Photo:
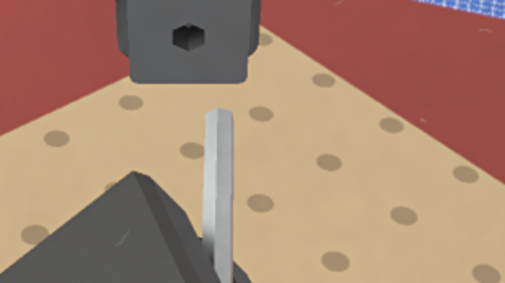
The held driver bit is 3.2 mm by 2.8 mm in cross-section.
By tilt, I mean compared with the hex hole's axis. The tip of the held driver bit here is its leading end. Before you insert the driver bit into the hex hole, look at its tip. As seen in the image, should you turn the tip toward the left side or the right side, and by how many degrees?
The left side, 2 degrees
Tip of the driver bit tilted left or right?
Right
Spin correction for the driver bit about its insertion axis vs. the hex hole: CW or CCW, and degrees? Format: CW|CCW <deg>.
CW 10
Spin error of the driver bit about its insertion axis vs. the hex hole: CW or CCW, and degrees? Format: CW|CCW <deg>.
CCW 10
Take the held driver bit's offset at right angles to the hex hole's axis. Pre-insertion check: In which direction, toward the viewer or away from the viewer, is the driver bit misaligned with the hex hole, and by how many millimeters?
Away from the viewer, 11 mm
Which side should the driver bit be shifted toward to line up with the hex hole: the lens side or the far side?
the lens side
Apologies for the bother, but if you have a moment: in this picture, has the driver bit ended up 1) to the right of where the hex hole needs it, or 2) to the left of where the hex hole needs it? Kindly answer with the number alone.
1
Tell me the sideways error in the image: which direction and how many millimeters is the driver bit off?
Right, 3 mm
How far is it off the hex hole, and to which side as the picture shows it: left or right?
3 mm to the right
